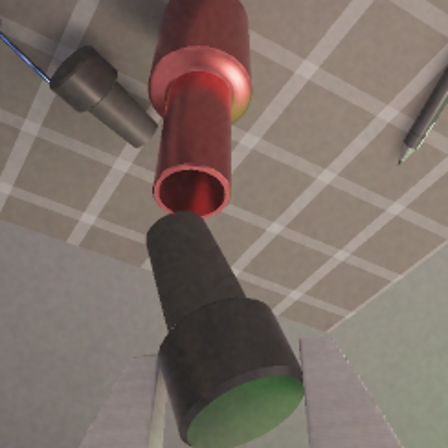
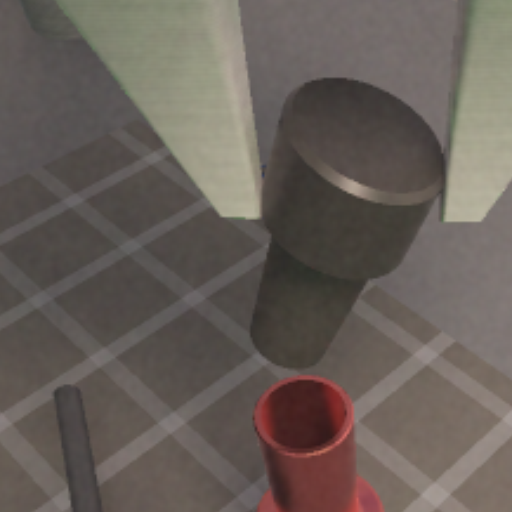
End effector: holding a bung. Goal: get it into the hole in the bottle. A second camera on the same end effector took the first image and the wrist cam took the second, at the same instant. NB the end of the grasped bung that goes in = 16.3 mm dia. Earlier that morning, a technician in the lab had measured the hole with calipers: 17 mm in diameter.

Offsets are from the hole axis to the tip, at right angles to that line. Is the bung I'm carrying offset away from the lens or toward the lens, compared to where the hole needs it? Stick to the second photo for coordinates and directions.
It's offset away from the lens.

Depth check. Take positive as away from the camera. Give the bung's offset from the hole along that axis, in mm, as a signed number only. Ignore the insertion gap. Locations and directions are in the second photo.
+4.7

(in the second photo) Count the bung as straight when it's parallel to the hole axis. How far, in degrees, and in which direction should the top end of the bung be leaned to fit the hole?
20° to the left

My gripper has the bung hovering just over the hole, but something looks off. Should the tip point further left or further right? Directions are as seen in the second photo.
Further right.

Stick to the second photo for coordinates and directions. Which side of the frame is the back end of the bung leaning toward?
Right

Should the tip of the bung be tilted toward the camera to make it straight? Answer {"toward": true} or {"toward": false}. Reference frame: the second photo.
{"toward": true}

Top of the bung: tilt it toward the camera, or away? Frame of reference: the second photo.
Away

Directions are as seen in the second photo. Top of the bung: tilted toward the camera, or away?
Toward
